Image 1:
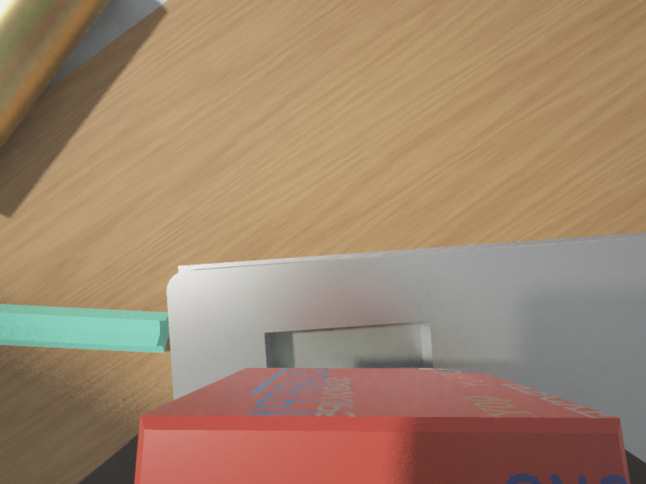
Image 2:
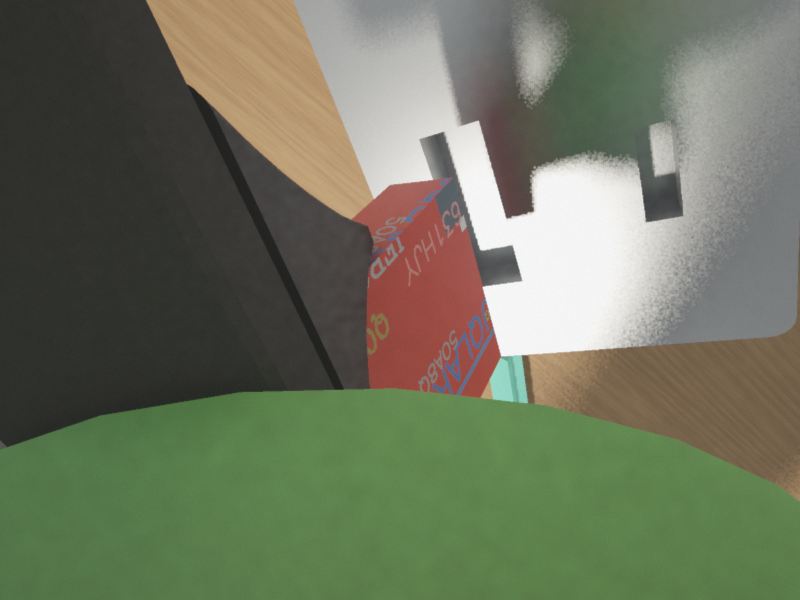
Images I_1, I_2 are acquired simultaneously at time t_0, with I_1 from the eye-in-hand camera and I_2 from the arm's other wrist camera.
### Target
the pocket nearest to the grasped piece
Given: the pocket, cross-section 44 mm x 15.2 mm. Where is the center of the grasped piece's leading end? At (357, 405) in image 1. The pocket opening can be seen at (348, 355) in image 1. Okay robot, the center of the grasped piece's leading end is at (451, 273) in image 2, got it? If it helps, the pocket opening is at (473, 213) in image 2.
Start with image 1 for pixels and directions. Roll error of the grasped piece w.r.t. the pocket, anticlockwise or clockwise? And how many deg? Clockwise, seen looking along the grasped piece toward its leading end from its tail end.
4 degrees clockwise
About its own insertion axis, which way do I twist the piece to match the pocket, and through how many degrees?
Counterclockwise, through 4 degrees.
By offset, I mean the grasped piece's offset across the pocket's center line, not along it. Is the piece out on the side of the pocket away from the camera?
Yes
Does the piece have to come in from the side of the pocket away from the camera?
Yes
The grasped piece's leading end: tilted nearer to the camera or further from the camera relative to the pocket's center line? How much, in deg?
11 degrees further
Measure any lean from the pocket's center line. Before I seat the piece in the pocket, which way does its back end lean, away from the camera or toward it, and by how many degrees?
Toward the camera, by 11 degrees.
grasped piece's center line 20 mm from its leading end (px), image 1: (363, 435)
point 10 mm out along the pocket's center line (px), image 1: (351, 367)
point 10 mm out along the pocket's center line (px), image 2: (465, 231)
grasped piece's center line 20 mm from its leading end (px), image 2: (407, 334)
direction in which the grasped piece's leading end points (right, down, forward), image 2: [0.47, -0.59, 0.65]
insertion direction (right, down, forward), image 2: [0.32, -0.56, 0.77]
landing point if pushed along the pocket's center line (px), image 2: (478, 213)
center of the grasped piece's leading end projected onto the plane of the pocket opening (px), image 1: (348, 360)
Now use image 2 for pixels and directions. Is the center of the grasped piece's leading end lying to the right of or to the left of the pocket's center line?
right
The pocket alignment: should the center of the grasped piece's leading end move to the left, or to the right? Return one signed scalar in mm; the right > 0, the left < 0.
-1.2
